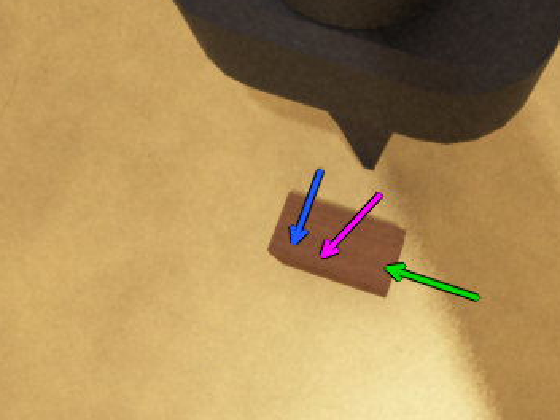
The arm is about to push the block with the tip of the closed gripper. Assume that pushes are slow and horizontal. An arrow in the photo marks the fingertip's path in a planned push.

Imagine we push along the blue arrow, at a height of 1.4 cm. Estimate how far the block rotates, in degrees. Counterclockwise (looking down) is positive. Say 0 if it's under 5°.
40
